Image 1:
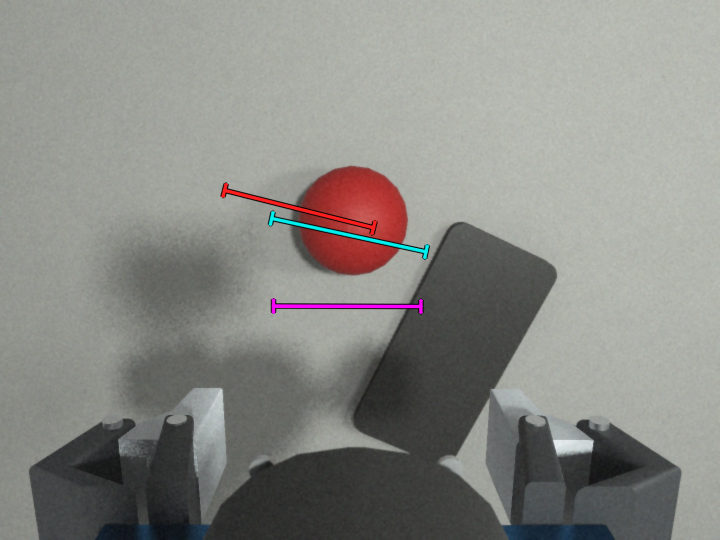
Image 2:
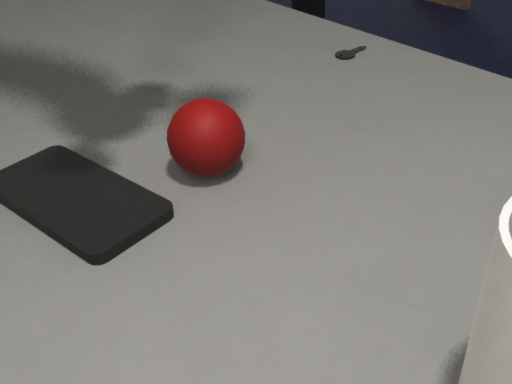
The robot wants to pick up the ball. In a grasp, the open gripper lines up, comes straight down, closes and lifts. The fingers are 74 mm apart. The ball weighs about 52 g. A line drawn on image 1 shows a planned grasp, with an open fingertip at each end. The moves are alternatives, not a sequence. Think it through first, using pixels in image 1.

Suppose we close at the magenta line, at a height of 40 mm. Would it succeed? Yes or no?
Open fingertips: [273, 306] and [420, 306]
Way in: clear.
Between the pads: nothing. They close 5 mm to the side of it.
Answer: No

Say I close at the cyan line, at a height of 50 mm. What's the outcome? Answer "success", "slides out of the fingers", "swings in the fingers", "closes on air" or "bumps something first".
Open fingertips: [271, 218] and [426, 251]
Way in: clear.
The fingers overlap it by 5 mm from their tips.
They meet a corner or a slope.
That's too steep for friction to hold.
Answer: slides out of the fingers
